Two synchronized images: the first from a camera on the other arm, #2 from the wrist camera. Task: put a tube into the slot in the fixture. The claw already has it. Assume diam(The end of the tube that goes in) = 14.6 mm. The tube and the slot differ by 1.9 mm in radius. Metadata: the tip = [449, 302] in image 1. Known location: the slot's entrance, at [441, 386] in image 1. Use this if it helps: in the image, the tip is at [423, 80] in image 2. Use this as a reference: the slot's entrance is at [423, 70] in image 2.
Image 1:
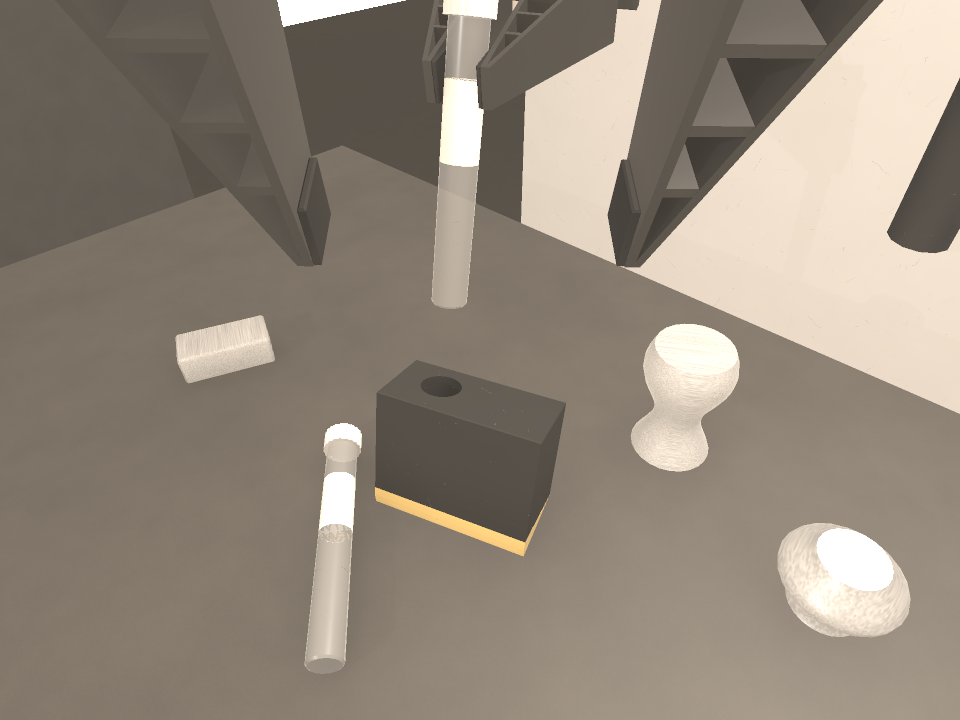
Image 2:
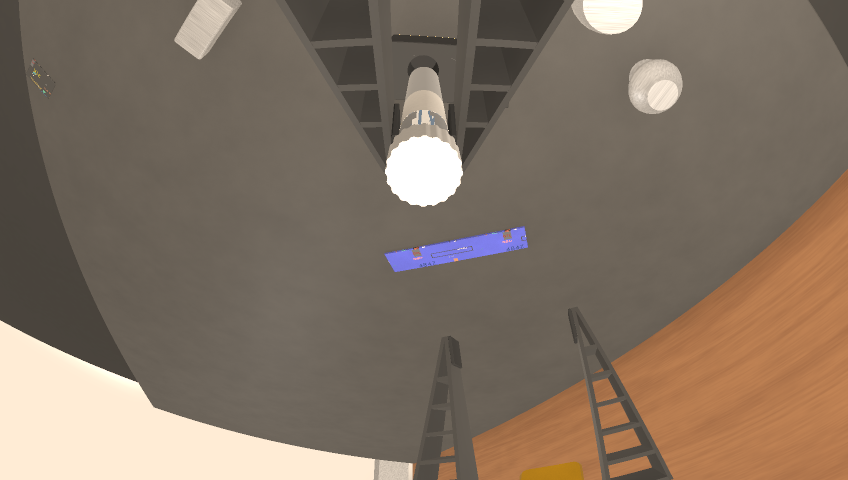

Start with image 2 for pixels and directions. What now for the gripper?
It's lined up and straight, so slide it straight in.
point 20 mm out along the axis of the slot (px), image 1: [444, 345]
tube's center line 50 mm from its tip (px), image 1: [457, 179]
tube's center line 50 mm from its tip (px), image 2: [423, 105]
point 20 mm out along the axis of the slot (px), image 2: [423, 76]
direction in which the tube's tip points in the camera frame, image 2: [-0.02, -0.53, 0.85]
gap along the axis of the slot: 39 mm
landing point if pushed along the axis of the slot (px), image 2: [423, 68]
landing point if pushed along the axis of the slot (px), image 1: [443, 385]
